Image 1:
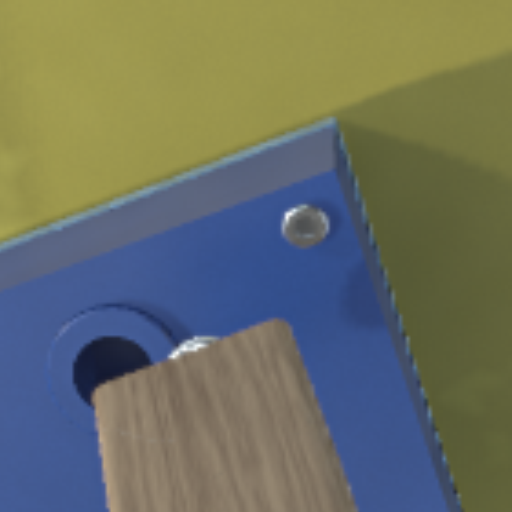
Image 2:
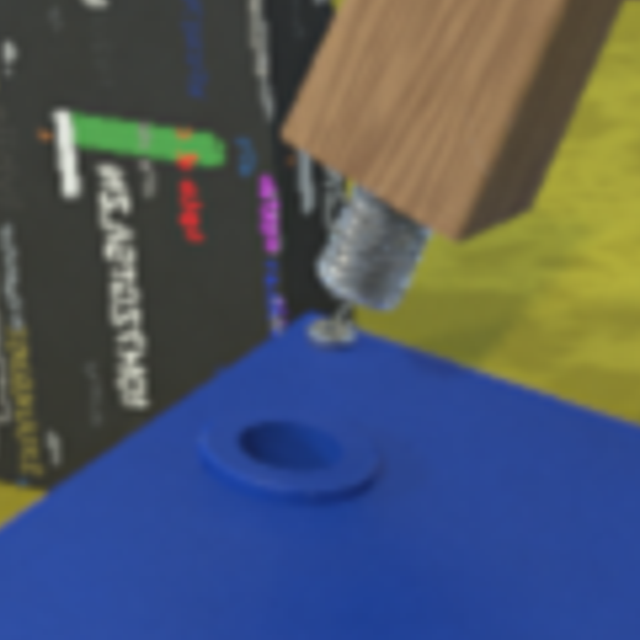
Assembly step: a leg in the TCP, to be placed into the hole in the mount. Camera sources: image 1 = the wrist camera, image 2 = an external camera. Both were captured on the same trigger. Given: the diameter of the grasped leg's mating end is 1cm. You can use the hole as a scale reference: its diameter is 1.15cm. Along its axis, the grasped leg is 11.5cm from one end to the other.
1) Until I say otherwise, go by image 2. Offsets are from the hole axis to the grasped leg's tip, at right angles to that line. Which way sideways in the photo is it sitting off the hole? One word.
right

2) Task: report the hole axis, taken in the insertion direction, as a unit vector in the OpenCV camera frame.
[-0.20, 0.83, 0.52]

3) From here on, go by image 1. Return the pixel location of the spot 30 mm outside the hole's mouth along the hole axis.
[74, 462]

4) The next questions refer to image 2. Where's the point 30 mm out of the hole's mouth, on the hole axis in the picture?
[321, 189]

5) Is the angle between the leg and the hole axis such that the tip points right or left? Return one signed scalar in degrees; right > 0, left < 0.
-16

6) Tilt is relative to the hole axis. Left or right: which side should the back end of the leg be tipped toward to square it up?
Left

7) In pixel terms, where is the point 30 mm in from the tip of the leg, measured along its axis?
[467, 46]

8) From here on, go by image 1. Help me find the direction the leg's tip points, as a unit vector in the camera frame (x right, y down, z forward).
[0.02, -0.54, 0.84]

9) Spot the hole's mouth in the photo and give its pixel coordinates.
[113, 375]

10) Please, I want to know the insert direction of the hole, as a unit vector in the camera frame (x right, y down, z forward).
[0.24, -0.39, 0.89]

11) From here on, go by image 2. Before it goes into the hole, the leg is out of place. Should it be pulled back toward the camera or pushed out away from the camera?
Pulled back

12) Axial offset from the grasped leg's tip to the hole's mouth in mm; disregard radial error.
13.7 mm

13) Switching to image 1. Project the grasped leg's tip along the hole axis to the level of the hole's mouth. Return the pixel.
[212, 335]

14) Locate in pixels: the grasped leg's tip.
[203, 370]

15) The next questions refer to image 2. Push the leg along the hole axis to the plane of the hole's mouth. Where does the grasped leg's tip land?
[344, 396]

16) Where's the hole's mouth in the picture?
[290, 446]

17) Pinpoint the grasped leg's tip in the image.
[358, 286]

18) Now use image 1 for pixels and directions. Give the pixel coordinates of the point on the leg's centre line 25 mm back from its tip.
[232, 485]

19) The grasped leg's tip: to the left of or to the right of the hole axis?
Right

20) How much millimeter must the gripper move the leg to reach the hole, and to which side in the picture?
10.8 mm to the left

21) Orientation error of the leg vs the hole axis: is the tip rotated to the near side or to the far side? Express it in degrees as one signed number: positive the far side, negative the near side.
-6
